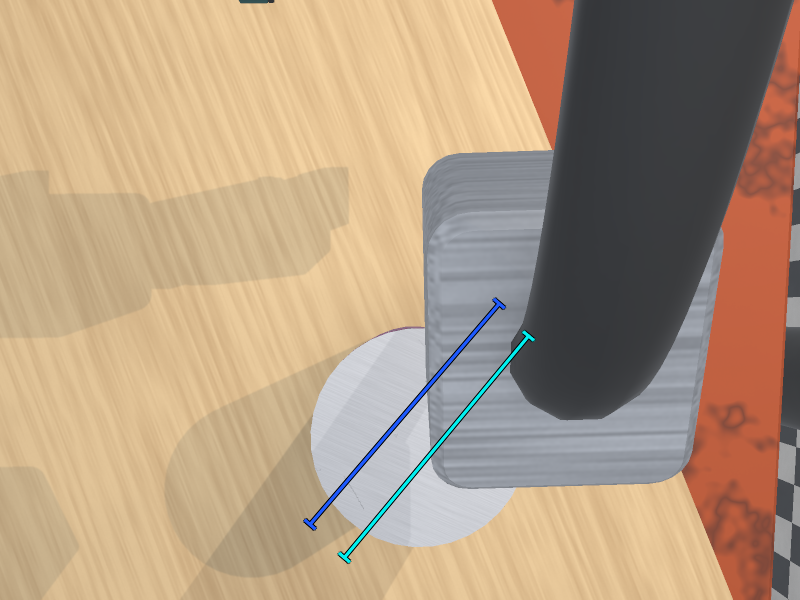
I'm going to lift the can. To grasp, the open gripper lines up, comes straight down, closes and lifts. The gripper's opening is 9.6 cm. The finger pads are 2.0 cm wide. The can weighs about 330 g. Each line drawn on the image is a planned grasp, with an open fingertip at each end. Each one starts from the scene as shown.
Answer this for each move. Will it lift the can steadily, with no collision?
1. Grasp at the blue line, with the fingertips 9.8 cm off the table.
Yes
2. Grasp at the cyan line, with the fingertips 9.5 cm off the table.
Yes
